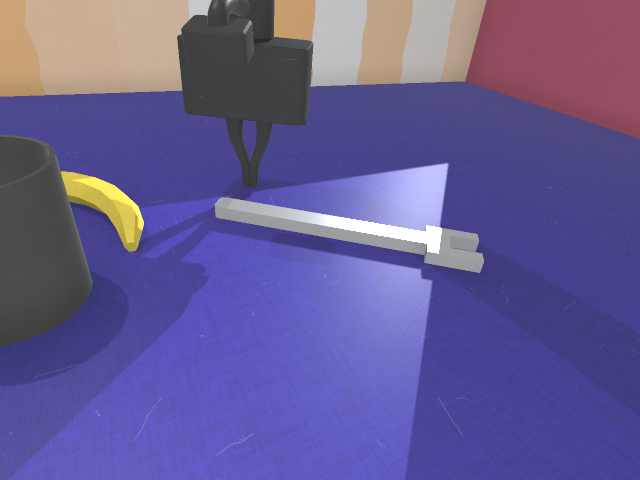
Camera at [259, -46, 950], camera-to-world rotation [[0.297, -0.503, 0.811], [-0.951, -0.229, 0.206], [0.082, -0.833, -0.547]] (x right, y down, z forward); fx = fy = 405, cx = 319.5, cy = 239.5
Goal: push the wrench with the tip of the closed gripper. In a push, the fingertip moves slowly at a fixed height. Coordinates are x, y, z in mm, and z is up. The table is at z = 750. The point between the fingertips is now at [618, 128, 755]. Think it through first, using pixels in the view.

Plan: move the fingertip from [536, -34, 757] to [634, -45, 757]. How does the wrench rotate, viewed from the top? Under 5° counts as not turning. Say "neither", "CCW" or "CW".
Center of mass: [355, 230]
Path: [387, 263] to [413, 212]
Looking along the push, its line passes 41 mm right of the center of mass.
Pushing on the right turns it counterclockwise.
Answer: CCW
